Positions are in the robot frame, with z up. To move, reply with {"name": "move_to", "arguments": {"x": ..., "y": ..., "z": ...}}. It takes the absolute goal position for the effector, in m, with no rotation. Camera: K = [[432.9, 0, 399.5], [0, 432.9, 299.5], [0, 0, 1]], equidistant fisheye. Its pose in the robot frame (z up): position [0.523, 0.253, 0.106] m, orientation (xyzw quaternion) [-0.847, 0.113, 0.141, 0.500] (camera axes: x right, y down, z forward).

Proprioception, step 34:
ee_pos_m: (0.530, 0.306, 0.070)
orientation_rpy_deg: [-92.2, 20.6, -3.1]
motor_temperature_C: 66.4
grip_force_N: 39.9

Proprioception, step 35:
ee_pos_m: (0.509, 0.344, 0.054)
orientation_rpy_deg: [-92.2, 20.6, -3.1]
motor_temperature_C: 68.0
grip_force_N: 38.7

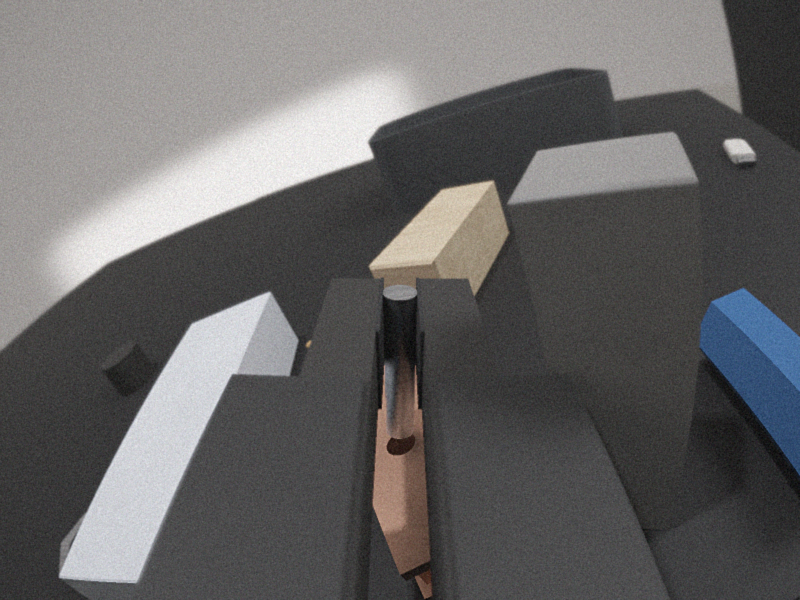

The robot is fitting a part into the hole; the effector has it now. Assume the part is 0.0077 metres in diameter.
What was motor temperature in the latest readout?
68.0 C

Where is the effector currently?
(0.509, 0.344, 0.054)

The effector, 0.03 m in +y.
{"name": "move_to", "arguments": {"x": 0.509, "y": 0.374, "z": 0.054}}
